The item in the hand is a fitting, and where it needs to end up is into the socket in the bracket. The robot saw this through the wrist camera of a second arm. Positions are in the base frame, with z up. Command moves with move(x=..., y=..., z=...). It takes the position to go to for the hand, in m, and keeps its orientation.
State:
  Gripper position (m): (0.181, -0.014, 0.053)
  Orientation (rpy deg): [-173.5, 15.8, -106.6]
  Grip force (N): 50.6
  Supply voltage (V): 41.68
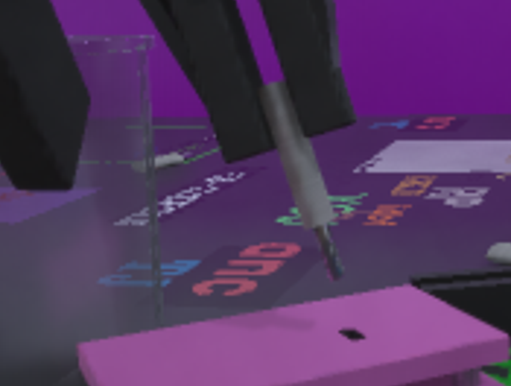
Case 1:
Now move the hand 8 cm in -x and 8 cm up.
move(x=0.101, y=-0.014, z=0.133)
